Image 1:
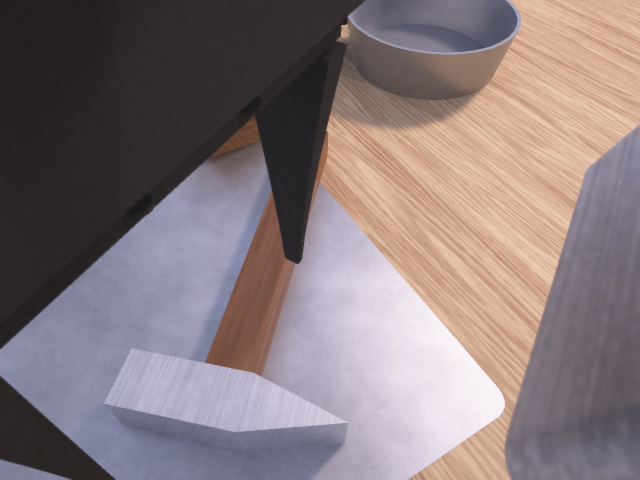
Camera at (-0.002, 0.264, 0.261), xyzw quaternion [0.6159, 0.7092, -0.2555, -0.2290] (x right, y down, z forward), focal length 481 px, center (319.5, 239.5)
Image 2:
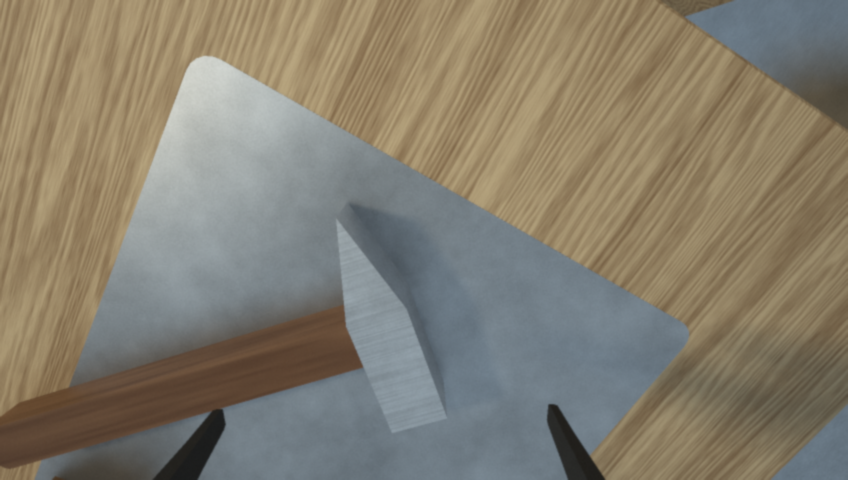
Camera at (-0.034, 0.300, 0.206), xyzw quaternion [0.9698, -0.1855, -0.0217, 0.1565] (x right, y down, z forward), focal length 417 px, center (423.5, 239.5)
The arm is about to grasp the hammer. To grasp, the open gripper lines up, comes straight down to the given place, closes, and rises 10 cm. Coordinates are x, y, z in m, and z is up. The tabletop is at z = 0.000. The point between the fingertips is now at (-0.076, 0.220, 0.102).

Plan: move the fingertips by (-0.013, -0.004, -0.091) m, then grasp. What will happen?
It's held firmly, and lifts cleanly.

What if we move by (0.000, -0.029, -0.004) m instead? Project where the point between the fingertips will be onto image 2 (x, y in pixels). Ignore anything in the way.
(422, 472)
